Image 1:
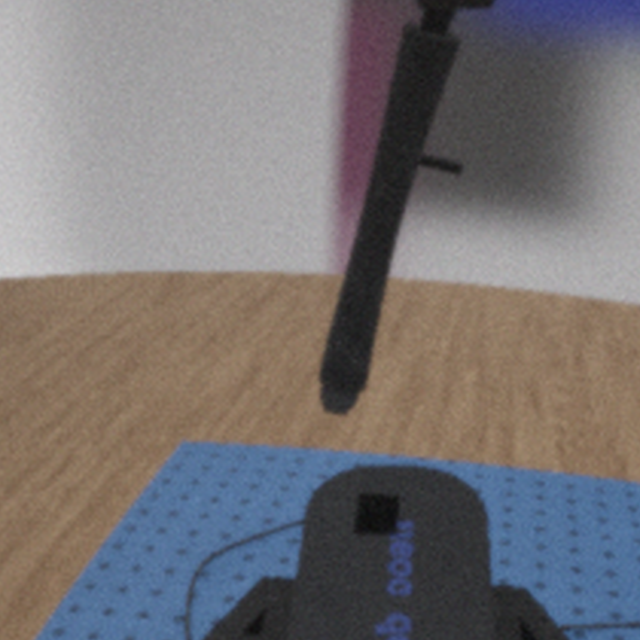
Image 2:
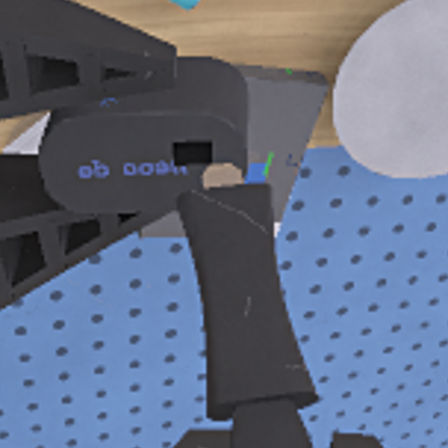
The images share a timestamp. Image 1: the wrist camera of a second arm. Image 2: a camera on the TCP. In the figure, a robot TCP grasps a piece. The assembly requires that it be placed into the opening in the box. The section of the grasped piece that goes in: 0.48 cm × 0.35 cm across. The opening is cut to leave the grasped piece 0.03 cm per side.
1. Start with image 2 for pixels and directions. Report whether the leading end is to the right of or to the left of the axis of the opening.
Right

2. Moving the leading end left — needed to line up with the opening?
Yes

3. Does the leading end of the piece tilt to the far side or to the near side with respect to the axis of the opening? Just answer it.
Near side

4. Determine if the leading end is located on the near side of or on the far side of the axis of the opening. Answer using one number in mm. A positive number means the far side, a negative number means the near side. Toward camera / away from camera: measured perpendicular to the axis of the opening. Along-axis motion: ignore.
-4.6
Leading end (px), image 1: [335, 407]
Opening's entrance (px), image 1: [377, 514]
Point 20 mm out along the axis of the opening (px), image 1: [382, 340]
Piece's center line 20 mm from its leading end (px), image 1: [384, 201]
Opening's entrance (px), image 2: [192, 153]
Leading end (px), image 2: [219, 169]
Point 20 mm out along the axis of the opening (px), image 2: [183, 247]
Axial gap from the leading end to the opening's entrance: 9.6 mm
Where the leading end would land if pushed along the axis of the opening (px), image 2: [222, 128]
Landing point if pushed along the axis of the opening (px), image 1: [337, 483]

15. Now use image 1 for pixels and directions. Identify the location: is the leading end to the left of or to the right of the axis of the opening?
Left

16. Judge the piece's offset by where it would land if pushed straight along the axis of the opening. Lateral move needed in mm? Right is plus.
3.9 mm
